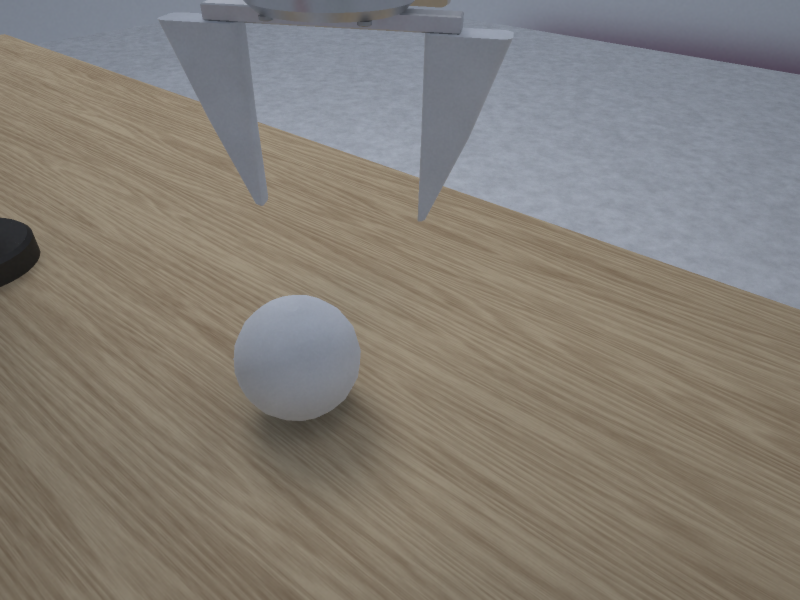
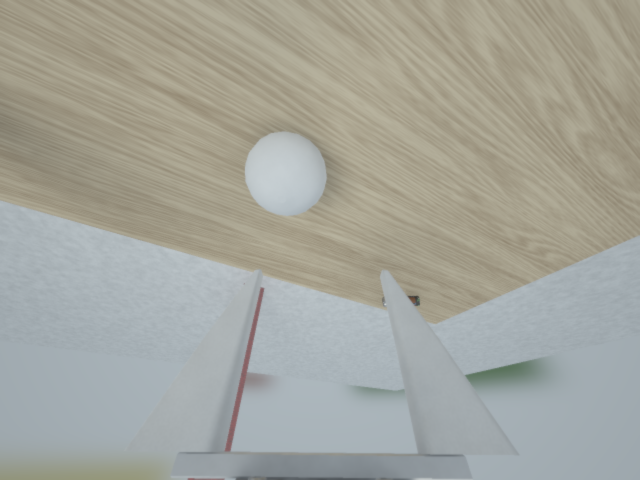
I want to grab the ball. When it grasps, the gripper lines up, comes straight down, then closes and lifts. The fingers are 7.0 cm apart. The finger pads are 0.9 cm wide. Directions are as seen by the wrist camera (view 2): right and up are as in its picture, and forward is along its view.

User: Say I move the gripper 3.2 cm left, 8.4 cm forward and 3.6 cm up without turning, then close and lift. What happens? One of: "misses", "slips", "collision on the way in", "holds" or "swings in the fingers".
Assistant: misses

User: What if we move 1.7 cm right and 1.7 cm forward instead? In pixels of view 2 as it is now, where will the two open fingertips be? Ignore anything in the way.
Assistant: (294, 268) and (399, 269)

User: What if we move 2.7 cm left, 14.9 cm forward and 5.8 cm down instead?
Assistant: (272, 300) and (327, 301)

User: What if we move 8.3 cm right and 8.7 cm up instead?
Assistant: (402, 125) and (522, 125)

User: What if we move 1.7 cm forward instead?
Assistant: (268, 268) and (373, 269)

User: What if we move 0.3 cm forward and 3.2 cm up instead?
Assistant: (263, 219) and (379, 219)

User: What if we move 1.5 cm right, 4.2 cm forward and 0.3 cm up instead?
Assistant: (295, 260) and (384, 260)

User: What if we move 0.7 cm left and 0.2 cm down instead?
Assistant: (249, 275) and (368, 275)

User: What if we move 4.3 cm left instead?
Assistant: (188, 272) and (307, 273)
